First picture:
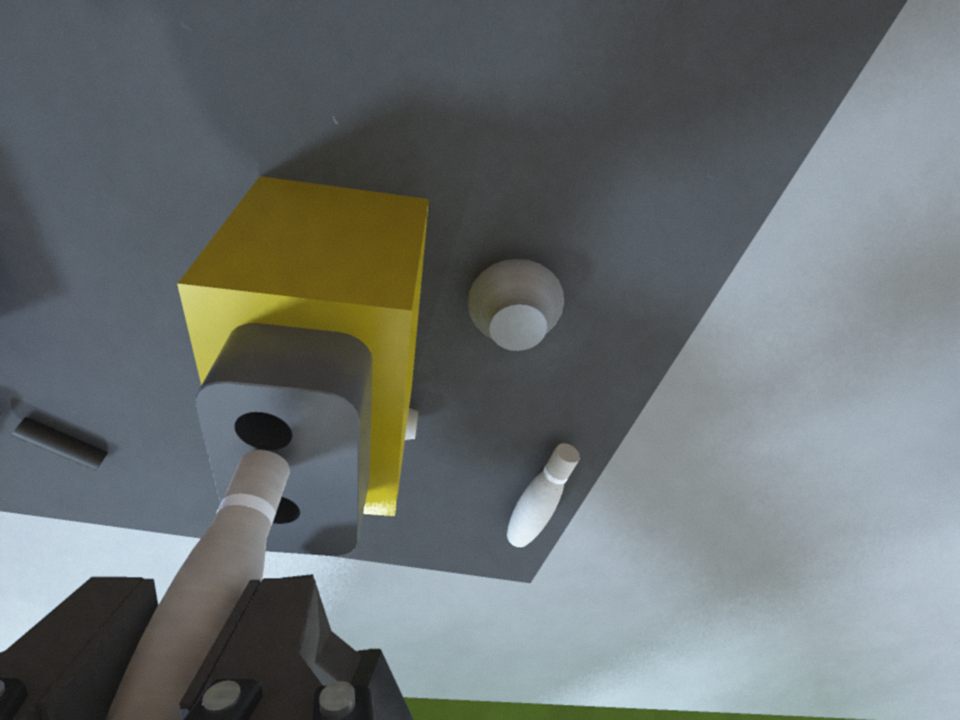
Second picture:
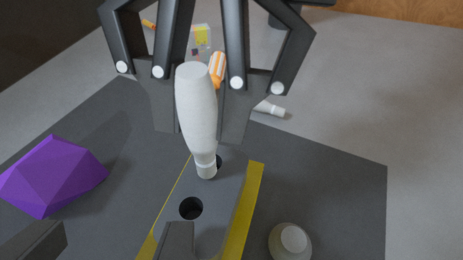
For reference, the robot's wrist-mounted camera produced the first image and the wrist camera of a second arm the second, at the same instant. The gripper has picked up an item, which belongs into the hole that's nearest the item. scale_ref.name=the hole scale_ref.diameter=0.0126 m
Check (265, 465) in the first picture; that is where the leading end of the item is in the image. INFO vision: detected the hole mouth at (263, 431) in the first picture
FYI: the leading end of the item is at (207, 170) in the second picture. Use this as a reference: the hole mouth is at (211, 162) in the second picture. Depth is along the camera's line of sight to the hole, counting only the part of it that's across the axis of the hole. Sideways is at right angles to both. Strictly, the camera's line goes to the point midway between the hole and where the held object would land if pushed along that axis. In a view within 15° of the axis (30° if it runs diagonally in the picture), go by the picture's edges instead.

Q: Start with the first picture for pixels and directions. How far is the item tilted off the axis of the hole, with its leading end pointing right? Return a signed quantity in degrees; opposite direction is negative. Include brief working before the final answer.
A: Leading end at (265, 465)
50 mm back along its center line: (169, 709)
If it were straight, that would be at (175, 710)
The difference has a component of 6.3 px left
At about 6.65 px/mm, that's 6.3 / 6.65 = 0.9 mm
Its back end leans asin(0.9 / 50) = 1° that way, so its leading end points right
=> 1
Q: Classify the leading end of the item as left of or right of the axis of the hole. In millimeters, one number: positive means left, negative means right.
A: -3.0
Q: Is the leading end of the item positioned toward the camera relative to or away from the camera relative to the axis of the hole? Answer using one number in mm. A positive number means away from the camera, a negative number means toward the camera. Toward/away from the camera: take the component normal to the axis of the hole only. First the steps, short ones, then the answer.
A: The first picture: leading end at (265, 465), hole at (263, 431)
The second picture: leading end at (207, 170), hole at (211, 162)
Let g be the gap along the axis, d the offset away from the first picture's camera, and s the offset to the right in the first picture
s ≈ 3.0 mm
In the first picture it looks 7.1 mm out along the axis: 0.77 g + 0.64 d - 0.01 s = 7.1
In the second picture it looks -4.6 mm out along the axis: 0.55 g - 0.6 d - 0.58 s = -4.6
Solving: g = 3.0 mm, d = 7.5 mm
=> 7.5
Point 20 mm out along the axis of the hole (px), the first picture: (233, 506)
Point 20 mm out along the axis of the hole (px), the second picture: (209, 141)
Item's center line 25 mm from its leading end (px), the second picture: (203, 143)
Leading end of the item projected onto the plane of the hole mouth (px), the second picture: (207, 173)
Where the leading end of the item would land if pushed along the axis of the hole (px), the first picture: (269, 455)
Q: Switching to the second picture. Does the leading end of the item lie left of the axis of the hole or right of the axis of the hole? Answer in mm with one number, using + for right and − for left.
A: -3.1
